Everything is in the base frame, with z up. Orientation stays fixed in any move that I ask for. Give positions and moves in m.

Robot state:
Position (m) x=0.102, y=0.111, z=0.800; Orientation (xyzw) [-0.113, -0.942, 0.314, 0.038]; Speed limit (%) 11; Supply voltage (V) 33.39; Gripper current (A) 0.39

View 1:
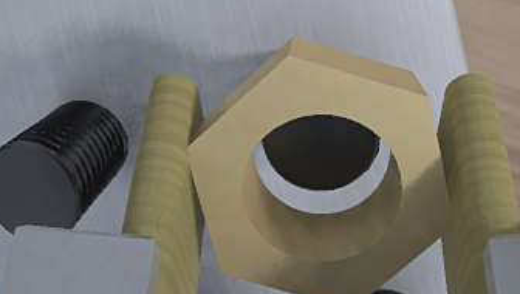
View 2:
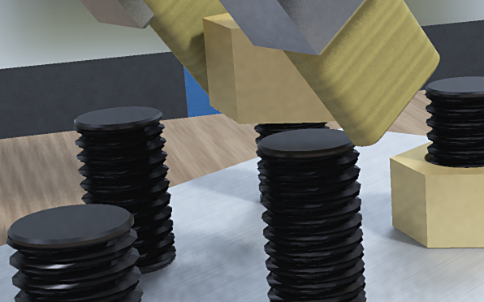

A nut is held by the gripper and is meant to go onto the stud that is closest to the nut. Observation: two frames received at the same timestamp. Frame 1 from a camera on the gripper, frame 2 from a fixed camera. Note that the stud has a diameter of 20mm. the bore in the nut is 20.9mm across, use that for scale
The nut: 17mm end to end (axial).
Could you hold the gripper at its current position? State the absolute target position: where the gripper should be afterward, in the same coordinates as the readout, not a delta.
x=0.102, y=0.111, z=0.800
